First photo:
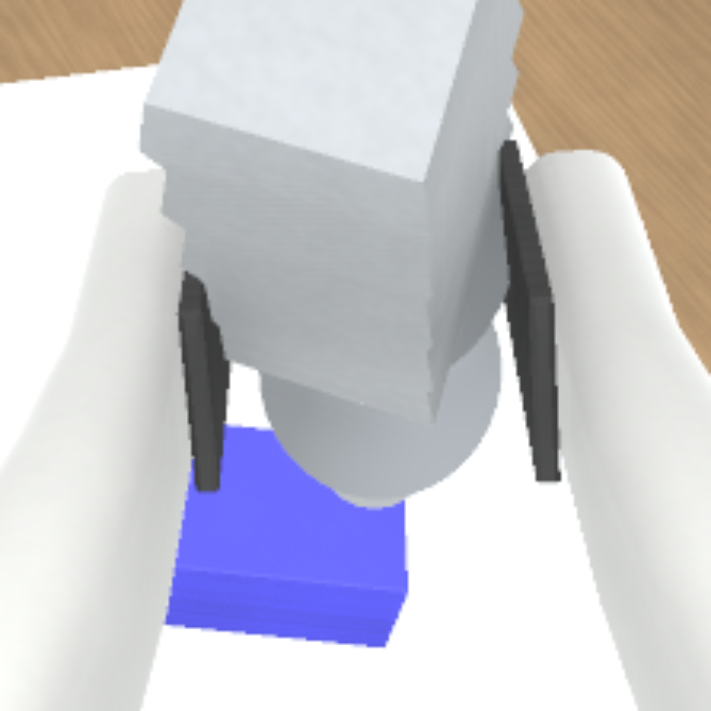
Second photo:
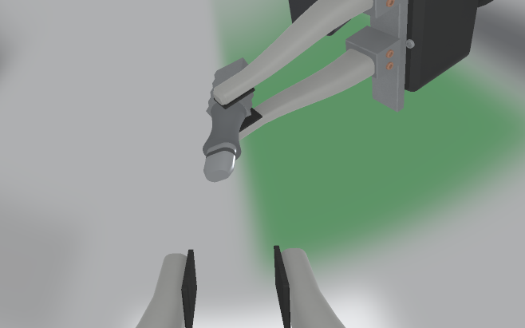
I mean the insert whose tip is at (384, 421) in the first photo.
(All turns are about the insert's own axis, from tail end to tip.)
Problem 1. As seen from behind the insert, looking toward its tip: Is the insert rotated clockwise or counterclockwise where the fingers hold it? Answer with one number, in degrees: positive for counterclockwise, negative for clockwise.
-20

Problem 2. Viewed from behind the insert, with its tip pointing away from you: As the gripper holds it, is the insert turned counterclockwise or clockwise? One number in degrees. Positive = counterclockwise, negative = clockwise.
-20

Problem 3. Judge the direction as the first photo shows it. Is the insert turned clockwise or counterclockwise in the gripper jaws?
Clockwise

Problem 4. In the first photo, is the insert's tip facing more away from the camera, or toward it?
Away

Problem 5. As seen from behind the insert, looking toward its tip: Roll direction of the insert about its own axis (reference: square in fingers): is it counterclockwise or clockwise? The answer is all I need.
Clockwise
